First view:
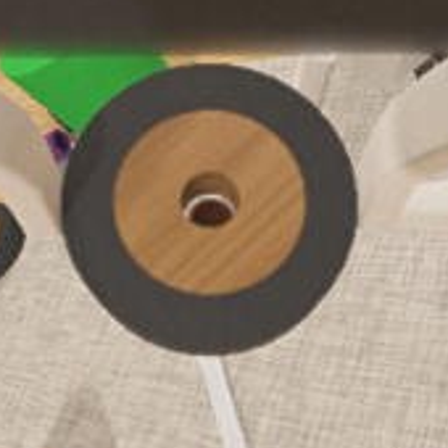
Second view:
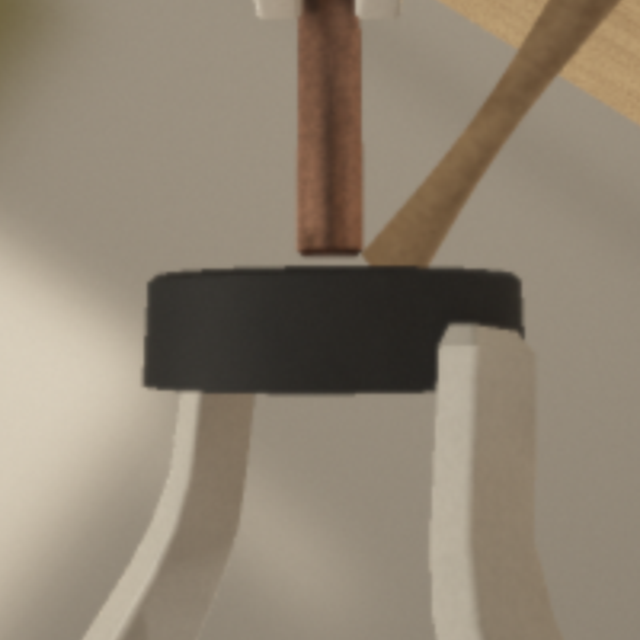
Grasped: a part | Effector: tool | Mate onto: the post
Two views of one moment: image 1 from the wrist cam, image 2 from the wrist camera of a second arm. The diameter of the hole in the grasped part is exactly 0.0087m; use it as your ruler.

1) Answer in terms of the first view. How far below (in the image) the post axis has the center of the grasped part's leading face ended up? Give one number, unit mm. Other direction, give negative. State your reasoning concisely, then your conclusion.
Leading end at [210, 220], post at [210, 219]
Gap along the axis ≈ 2.3 mm
Pushed straight on, it lands at [210, 224]
Its miss has a component of 4.6 px down in the image
Scale that way ≈ 5.94 px/mm
Offset = 4.6 / 5.94 = 0.8 mm
So: 0.8
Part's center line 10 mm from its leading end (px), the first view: [210, 203]
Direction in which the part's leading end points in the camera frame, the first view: [-0.03, 0.24, 0.97]
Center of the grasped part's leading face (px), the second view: [335, 276]
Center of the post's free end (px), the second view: [330, 256]
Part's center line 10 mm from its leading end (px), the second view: [335, 366]
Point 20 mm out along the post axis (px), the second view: [330, 438]
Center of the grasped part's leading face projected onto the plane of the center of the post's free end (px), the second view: [334, 256]
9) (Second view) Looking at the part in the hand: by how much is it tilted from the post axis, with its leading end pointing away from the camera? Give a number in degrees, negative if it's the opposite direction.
0
